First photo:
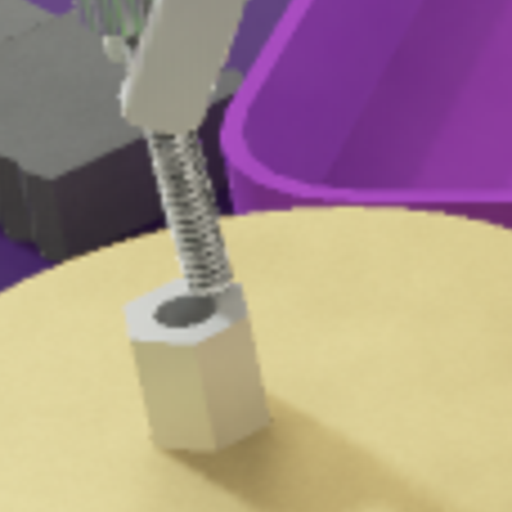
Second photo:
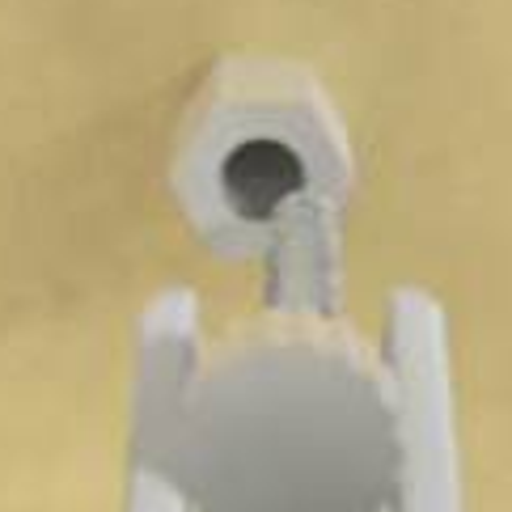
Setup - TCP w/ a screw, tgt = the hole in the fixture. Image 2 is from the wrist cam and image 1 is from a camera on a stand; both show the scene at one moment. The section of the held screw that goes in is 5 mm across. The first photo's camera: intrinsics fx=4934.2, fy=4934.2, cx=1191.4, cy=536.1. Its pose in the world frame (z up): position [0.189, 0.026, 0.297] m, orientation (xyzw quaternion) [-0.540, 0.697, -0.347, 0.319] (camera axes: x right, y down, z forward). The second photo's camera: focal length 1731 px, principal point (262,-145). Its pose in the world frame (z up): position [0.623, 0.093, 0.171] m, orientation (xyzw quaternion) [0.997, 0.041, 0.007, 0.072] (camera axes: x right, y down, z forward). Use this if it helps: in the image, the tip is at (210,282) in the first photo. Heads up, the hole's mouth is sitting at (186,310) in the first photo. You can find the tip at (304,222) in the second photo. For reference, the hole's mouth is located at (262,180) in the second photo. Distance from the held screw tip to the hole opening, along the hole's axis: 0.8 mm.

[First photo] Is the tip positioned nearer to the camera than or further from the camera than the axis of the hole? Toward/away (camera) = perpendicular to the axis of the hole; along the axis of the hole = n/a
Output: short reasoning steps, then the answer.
The first photo: tip at (210,282), hole at (186,310)
The second photo: tip at (304,222), hole at (262,180)
Let g be the gap along the axis, d the offset away from the first photo's camera, and s the offset to the right in the first photo
s ≈ 2.9 mm
In the first photo it looks 2.3 mm out along the axis: 0.87 g + 0.49 d = 2.3
In the second photo it looks 3.1 mm across the axis (right is positive): 1.0 d - 0.05 s = 3.1
Solving: g = 0.8 mm, d = 3.2 mm
So: Further
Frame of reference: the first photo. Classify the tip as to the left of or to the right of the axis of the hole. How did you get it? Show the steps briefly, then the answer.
Tip at (210,282), hole at (186,310)
Gap along the axis ≈ 0.8 mm
Pushed straight in, it lands at (211,289)
Its miss has a component of 29.2 px to the right
Scale that way ≈ 10.12 px/mm
Offset = 29.2 / 10.12 = 2.9 mm
So: Right
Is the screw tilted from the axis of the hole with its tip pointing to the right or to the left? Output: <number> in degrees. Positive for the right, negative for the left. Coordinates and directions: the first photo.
+2
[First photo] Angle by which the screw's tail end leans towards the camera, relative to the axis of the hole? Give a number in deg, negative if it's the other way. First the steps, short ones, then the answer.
Tip at (210,282)
30 mm back along its center line: (144,29)
If it were straight, that would be at (154,18)
The difference has a component of 7.7 px nearer to the camera
At about 4.6 px/mm, that's 7.7 / 4.6 = 1.7 mm
Its tail end leans asin(1.7 / 30) = 3° that way, so its tip points further from the camera
So: +3
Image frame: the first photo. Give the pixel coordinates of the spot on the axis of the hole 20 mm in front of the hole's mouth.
(149,136)
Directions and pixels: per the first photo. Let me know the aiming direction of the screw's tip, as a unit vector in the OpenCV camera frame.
[0.09, 0.79, 0.61]
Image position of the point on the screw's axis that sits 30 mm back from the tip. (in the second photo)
(293,390)
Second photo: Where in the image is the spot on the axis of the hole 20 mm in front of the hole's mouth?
(264,286)
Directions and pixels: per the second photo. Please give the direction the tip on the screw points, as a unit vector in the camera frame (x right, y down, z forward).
[0.05, -0.10, 0.99]
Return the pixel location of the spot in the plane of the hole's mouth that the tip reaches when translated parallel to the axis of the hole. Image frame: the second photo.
(304,218)
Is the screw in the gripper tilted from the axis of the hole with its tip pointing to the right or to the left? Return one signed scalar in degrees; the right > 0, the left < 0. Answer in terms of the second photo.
+3
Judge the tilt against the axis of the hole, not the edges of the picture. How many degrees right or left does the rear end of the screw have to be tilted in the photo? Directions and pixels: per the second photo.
3° right.
